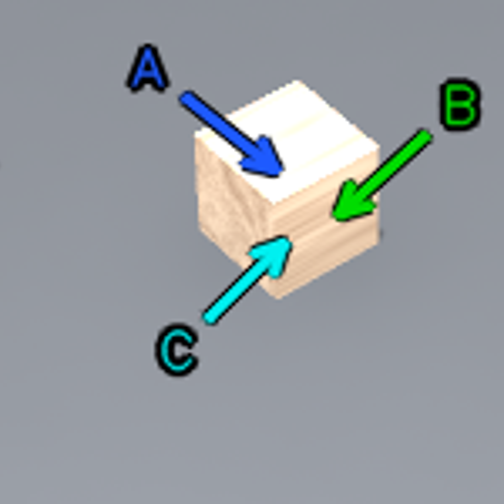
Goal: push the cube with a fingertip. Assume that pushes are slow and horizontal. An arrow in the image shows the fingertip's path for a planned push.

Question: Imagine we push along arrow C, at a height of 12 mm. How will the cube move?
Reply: It slides, and turns counterclockwise by about 15° (seen from above).
